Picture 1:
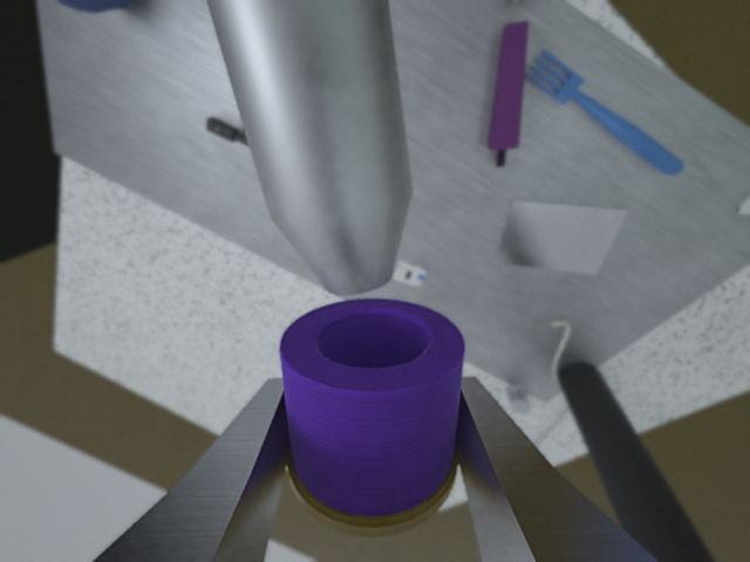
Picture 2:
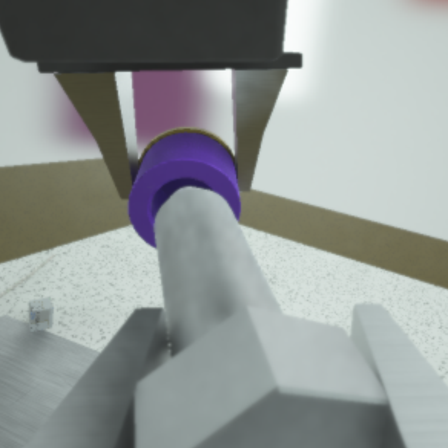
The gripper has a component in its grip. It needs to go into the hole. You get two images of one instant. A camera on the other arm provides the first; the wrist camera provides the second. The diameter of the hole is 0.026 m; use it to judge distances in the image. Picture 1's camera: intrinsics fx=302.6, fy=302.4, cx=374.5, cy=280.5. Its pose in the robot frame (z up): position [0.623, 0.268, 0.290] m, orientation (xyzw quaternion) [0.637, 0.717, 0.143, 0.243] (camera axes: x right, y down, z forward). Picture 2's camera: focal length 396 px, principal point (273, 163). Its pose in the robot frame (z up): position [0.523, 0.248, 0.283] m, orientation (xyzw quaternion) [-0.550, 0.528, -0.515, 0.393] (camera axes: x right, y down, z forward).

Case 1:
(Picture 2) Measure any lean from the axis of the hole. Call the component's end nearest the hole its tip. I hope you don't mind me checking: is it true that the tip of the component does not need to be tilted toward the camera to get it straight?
No
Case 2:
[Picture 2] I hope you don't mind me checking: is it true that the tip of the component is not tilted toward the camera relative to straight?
Yes
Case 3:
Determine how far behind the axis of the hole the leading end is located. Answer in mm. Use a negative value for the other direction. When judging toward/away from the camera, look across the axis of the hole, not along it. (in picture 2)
-12.2
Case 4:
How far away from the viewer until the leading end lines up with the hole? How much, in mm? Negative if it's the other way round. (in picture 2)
12.2
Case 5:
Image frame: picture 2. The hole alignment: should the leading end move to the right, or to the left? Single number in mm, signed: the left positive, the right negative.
0.6
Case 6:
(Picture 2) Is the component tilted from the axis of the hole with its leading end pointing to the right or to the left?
Left
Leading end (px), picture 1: (358, 281)
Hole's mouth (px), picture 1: (372, 331)
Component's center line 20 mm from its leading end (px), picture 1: (334, 165)
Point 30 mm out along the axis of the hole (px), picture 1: (371, 201)
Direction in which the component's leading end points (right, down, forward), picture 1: [0.18, 0.93, 0.33]
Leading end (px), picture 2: (188, 203)
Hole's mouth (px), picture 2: (185, 210)
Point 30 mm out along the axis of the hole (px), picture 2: (181, 257)
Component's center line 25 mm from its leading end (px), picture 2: (200, 243)
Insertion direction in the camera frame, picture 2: [-0.16, -0.38, 0.91]
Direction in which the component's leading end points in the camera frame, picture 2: [-0.33, -0.37, 0.87]
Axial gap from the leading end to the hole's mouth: 16.8 mm
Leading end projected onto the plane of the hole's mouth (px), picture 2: (189, 181)
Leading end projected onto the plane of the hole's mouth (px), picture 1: (360, 361)
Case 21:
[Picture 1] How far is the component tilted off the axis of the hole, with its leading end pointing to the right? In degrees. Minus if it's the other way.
10.1
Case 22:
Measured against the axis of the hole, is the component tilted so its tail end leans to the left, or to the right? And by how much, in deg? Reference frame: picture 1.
Left, 10.1°
